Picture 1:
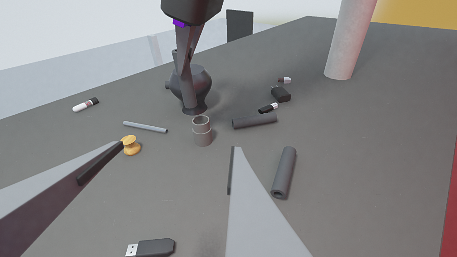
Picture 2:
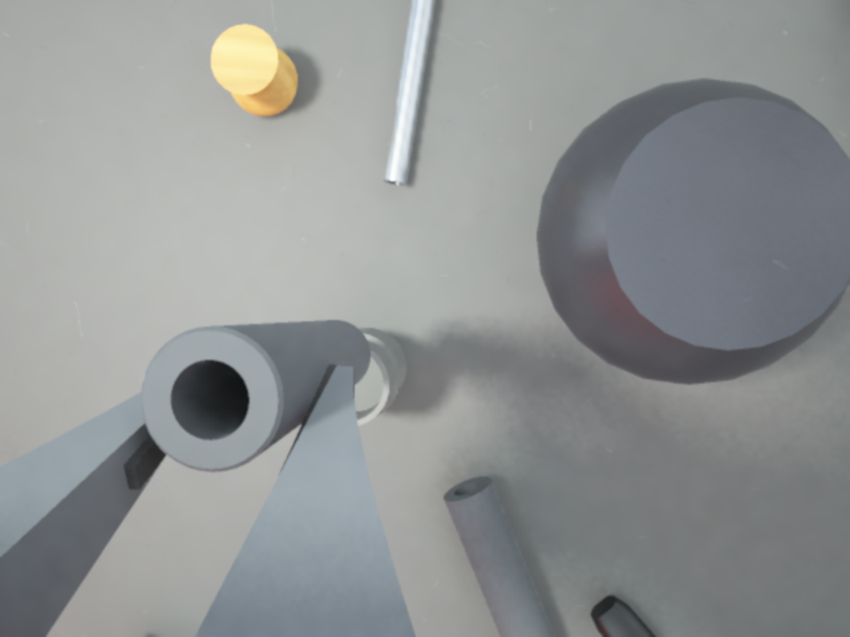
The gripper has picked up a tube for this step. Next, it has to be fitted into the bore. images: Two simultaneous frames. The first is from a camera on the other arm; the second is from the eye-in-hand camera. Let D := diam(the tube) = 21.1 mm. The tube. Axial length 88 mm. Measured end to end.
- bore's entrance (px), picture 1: (200, 120)
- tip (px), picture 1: (191, 105)
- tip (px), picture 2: (335, 355)
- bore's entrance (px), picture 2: (346, 384)
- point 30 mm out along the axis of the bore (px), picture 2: (327, 401)
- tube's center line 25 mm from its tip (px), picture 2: (315, 362)
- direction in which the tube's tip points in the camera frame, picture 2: [0.06, -0.02, 1.00]
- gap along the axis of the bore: 27.8 mm
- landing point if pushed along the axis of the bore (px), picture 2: (352, 346)
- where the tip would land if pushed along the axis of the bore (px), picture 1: (193, 118)

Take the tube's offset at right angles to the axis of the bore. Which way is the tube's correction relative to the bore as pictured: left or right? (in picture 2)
Left

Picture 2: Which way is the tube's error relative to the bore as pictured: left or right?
Right

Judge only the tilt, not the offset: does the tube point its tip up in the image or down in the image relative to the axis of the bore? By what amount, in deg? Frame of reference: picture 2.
2° down

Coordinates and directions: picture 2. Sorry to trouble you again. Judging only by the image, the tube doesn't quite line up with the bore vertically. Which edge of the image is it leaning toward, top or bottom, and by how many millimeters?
Top, 13.5 mm

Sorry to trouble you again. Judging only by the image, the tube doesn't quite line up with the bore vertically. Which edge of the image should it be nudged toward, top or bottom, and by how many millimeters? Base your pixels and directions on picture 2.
Bottom, 13.5 mm

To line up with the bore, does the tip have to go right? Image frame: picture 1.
yes

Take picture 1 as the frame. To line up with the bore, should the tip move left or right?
right

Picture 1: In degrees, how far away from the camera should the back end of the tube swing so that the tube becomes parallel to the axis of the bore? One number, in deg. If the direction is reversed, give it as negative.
-1
